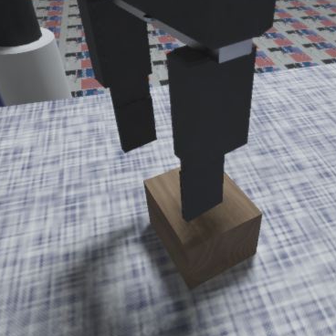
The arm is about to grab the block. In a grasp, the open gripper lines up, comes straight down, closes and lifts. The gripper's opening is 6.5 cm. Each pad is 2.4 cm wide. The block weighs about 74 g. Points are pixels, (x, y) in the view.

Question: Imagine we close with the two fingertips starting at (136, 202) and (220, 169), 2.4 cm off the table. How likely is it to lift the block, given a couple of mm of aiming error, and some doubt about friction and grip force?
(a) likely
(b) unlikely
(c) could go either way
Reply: a
